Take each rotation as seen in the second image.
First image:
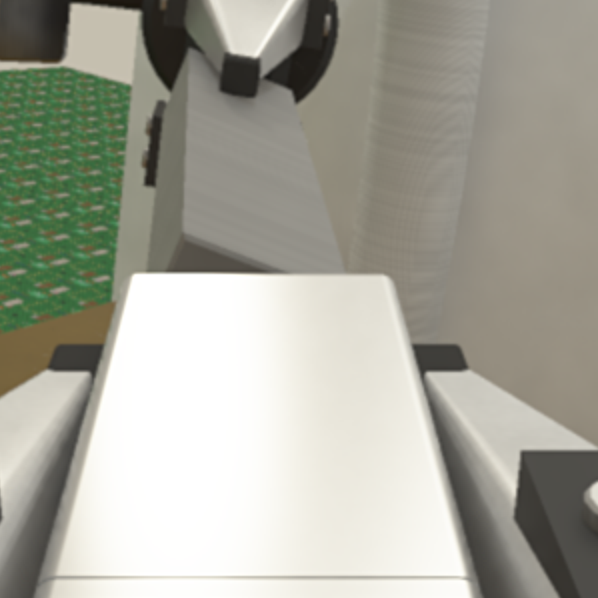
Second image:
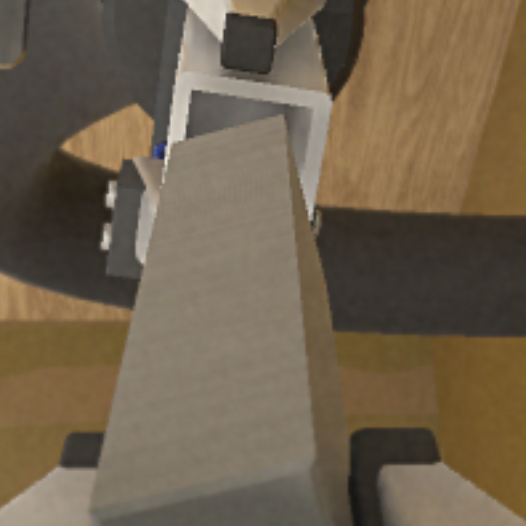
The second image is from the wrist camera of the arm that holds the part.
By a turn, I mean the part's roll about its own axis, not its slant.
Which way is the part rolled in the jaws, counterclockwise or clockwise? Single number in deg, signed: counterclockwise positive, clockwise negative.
14
